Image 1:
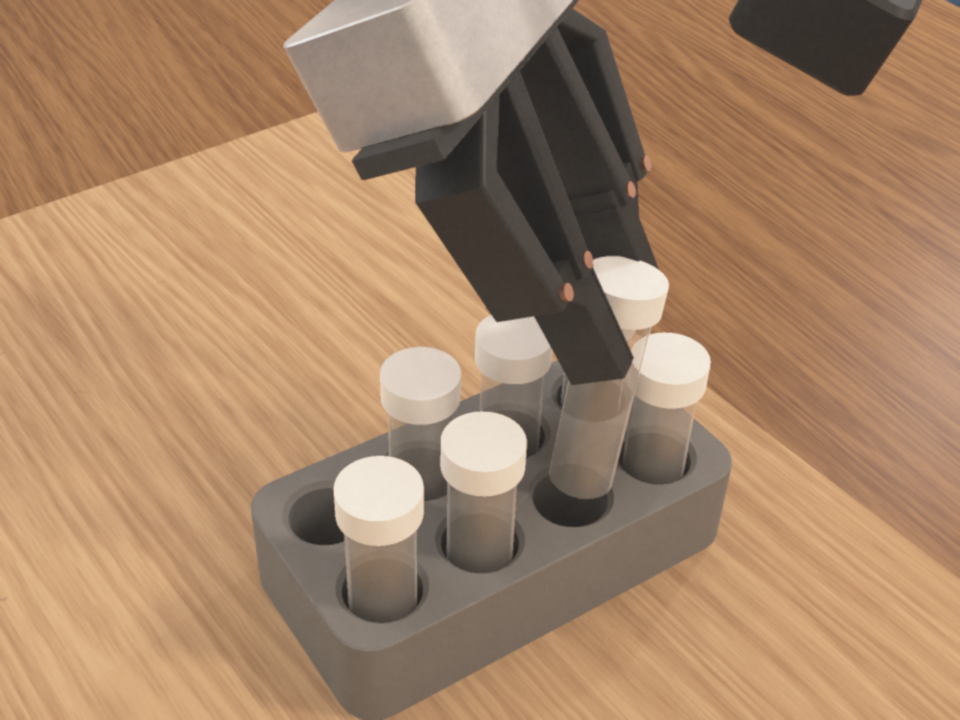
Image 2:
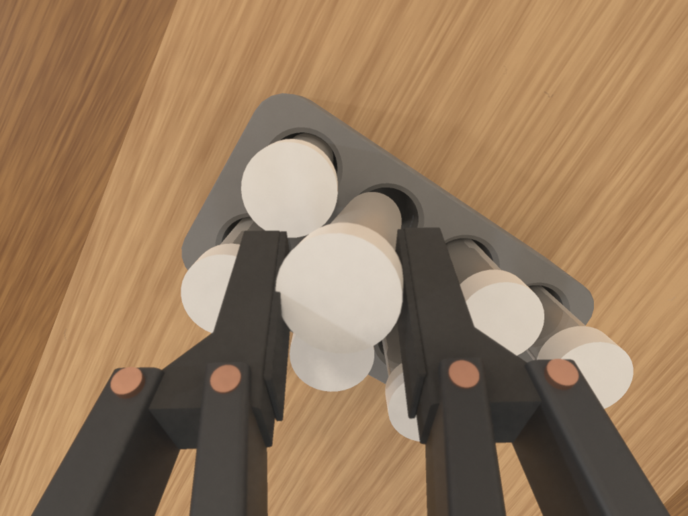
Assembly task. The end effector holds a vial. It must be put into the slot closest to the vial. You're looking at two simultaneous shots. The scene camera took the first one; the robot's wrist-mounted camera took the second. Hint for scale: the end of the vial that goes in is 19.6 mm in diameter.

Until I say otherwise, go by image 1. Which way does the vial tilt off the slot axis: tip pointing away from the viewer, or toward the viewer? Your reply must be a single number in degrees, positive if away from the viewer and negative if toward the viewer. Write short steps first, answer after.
Tip at [579, 480]
50 mm back along its center line: [611, 344]
If it were straight, that would be at [593, 355]
The difference has a component of 15.4 px away from the viewer
At about 2.27 px/mm, that's 15.4 / 2.27 = 6.8 mm
Its rear end leans asin(6.8 / 50) = 8° that way, so its tip points toward the viewer
Answer: -8

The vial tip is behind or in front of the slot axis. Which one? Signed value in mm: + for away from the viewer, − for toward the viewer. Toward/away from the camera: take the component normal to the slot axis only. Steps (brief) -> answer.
Image 1: tip at [579, 480], slot at [570, 495]
Image 2: tip at [372, 220], slot at [385, 221]
Let g be the gap along the axis, d the offset away from image 1's camera, and s the offset to the right in image 1
s ≈ 2.3 mm
In image 1 it looks 4.8 mm out along the axis: 0.69 g + 0.72 d = 4.8
In image 2 it looks -4.0 mm across the axis (right is positive): -0.99 d + 0.1 s = -4.0
Solving: g = 2.5 mm, d = 4.3 mm
Answer: +4.3

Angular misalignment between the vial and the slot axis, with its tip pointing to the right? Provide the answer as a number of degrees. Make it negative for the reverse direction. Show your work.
Tip at [579, 480]
50 mm back along its center line: [611, 344]
If it were straight, that would be at [593, 355]
The difference has a component of 16.7 px to the right
At about 3.56 px/mm, that's 16.7 / 3.56 = 4.7 mm
Its rear end leans asin(4.7 / 50) = 5° that way, so its tip points to the left
Answer: -5

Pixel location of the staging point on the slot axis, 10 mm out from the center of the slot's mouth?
[573, 472]

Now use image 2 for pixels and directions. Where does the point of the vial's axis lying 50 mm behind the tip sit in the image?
[353, 262]

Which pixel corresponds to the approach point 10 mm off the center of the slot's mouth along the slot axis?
[388, 229]

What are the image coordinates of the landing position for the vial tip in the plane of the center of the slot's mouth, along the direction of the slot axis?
[371, 218]

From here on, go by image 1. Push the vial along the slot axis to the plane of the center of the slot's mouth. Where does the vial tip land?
[579, 485]

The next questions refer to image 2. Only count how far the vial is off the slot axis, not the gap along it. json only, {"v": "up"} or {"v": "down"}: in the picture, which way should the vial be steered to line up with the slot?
{"v": "down"}

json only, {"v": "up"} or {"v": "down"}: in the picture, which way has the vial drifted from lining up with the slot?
{"v": "up"}
